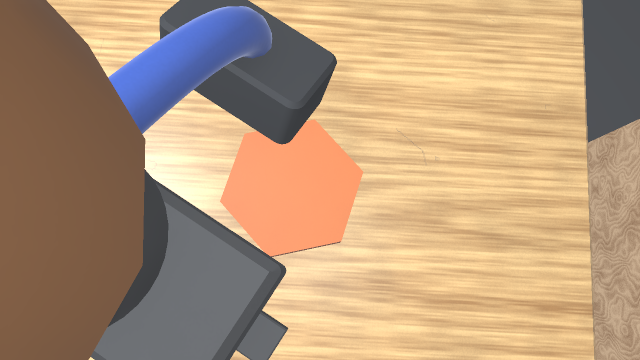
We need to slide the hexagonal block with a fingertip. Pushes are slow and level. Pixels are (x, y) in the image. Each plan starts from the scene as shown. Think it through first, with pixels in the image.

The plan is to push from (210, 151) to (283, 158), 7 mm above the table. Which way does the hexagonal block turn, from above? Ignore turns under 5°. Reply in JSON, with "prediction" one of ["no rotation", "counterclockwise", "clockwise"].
Center of mass: (292, 188)
Looking along the push, its line passes 17 mm left of the center of mass.
Pushing on the left turns it clockwise.
Answer: {"prediction": "clockwise"}

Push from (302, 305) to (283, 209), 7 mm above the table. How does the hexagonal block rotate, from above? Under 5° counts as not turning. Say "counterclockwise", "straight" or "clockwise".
Center of mass: (292, 188)
Looking along the push, its line passes 7 mm left of the center of mass.
Pushing on the left turns it clockwise.
Answer: clockwise

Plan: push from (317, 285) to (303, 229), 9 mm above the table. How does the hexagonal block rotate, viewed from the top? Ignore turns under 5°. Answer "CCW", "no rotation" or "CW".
Center of mass: (292, 188)
The line of the push goes through the center of mass.
That leaves almost no lever to turn it.
Answer: no rotation

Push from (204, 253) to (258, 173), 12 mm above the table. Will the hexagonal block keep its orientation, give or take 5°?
Center of mass: (292, 188)
Looking along the push, its line passes 20 mm left of the center of mass.
Pushing on the left turns it clockwise.
Answer: No.

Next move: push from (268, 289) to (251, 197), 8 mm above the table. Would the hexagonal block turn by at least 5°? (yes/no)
Center of mass: (292, 188)
Looking along the push, its line passes 24 mm left of the center of mass.
Pushing on the left turns it clockwise.
Answer: yes

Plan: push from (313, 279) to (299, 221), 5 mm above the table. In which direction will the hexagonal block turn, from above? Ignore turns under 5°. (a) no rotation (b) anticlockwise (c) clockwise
Center of mass: (292, 188)
The line of the push goes through the center of mass.
That leaves almost no lever to turn it.
Answer: a
